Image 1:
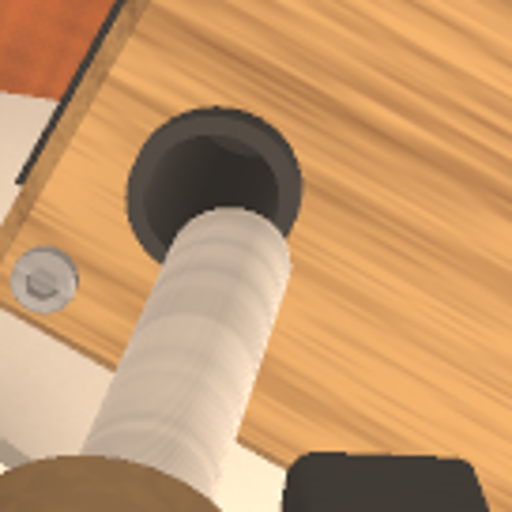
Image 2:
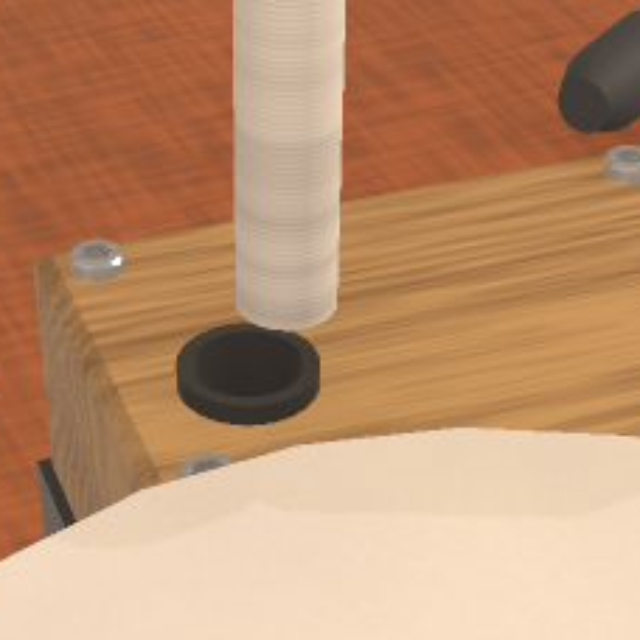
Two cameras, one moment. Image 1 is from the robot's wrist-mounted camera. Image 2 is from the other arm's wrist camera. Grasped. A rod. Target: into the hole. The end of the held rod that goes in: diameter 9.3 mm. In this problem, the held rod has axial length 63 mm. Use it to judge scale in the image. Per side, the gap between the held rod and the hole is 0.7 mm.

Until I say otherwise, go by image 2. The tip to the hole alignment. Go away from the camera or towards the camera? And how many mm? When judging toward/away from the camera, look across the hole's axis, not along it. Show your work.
Image 2: tip at (286, 301), hole at (248, 363)
Image 1: tip at (229, 265), hole at (210, 200)
Let g be the gap along the axis, d the offset away from image 2's camera, and s the offset to the right in image 2
s ≈ 3.6 mm
In image 2 it looks 5.6 mm out along the axis: 0.82 g + 0.57 d - 0.01 s = 5.6
In image 1 it looks 4.0 mm out along the axis: 0.39 g - 0.82 d + 0.42 s = 4.0
Solving: g = 6.8 mm, d = 0.2 mm
=> Towards, 0.2 mm
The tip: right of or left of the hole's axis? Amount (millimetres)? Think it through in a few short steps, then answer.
Tip at (286, 301), hole at (248, 363)
Gap along the axis ≈ 6.8 mm
Pushed straight in, it lands at (286, 362)
Its miss has a component of 38.4 px right
Scale that way ≈ 10.63 px/mm
Offset = 38.4 / 10.63 = 3.6 mm
=> Right, 3.6 mm
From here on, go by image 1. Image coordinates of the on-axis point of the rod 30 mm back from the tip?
(158, 447)
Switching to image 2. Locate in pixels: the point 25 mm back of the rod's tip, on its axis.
(288, 52)
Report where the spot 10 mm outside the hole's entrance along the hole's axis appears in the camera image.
(246, 273)
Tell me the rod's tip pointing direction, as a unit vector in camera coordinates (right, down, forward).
[-0.02, 0.72, 0.69]
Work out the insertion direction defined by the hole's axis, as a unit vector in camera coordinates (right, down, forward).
[-0.01, 0.73, 0.68]
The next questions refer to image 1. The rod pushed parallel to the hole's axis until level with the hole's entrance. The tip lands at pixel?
(242, 231)
